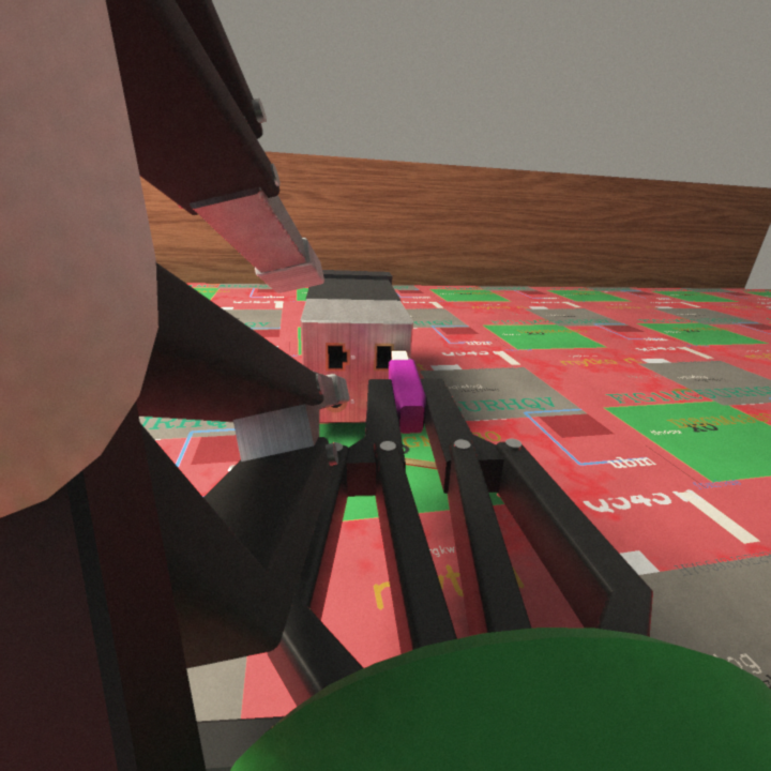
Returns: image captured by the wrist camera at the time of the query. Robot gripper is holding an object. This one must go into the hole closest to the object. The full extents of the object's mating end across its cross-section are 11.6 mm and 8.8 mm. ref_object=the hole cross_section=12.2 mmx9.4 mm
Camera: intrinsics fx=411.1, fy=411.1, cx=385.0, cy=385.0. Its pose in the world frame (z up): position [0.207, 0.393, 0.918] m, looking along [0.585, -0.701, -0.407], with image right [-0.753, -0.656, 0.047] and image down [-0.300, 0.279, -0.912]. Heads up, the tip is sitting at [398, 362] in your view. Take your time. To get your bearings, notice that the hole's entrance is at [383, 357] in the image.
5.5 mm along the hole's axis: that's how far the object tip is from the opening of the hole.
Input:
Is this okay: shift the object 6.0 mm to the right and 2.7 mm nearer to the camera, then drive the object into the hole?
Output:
Not yet. That move goes the wrong way. Swing the object's rear end 3 deg to the right, pivoting on its tip. Turn it 2 deg clockwise, as seen from its rear end. Move the object 6.0 mm to the left and 2.7 mm nearer to the camera. Then slide it straight in.

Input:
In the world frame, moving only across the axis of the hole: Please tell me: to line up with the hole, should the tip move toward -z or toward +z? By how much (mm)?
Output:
+z, 0.4 mm

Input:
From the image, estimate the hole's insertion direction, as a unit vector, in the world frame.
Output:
[0.73, -0.68, 0.00]

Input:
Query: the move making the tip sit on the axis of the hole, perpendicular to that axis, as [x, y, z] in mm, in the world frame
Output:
[4.5, 4.8, 0.4]
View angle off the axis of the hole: 21 deg
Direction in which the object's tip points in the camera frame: [-0.06, -0.43, 0.90]
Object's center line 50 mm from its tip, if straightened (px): [416, 410]
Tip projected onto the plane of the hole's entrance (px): [396, 358]
